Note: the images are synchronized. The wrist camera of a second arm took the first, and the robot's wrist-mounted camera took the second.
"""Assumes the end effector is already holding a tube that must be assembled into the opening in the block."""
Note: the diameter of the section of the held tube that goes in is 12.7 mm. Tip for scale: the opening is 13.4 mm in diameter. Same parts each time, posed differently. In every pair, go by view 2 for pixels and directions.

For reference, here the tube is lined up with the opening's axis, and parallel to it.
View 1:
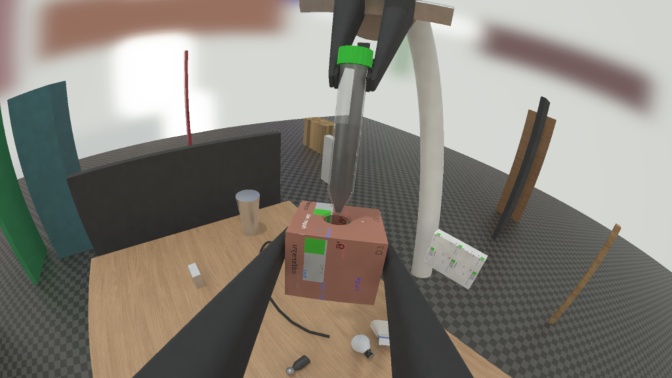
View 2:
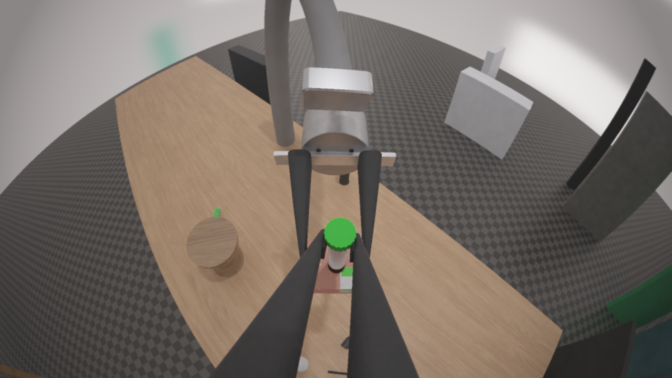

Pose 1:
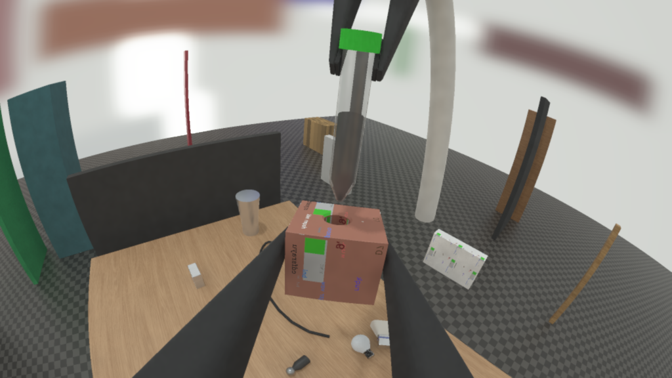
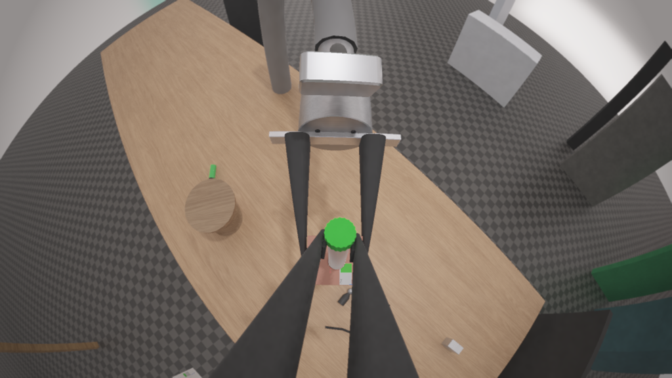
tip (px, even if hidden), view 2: (336, 264)
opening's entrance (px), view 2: (336, 261)
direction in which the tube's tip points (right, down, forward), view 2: [-0.02, 0.47, 0.88]

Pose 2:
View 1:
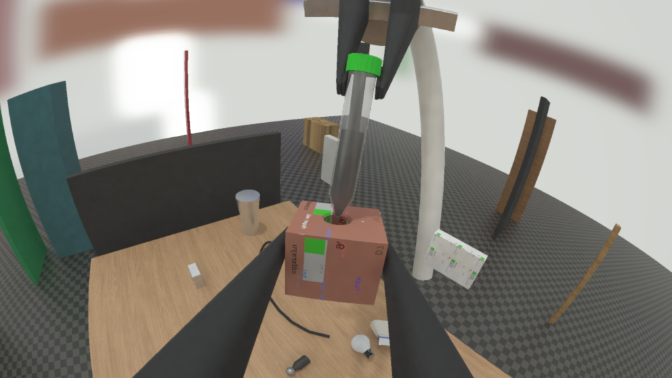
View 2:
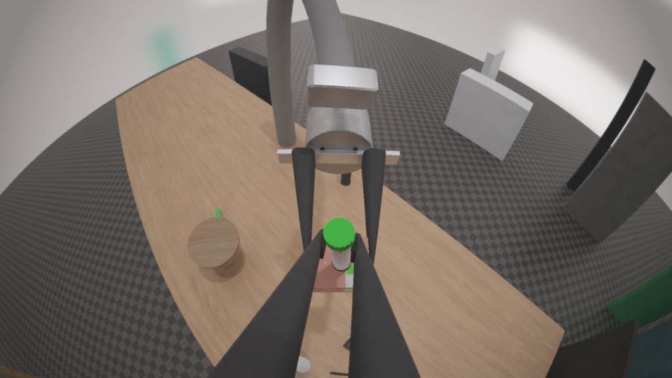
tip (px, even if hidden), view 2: (341, 264)
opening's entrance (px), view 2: (341, 262)
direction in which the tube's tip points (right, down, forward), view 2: [0.03, 0.48, 0.88]
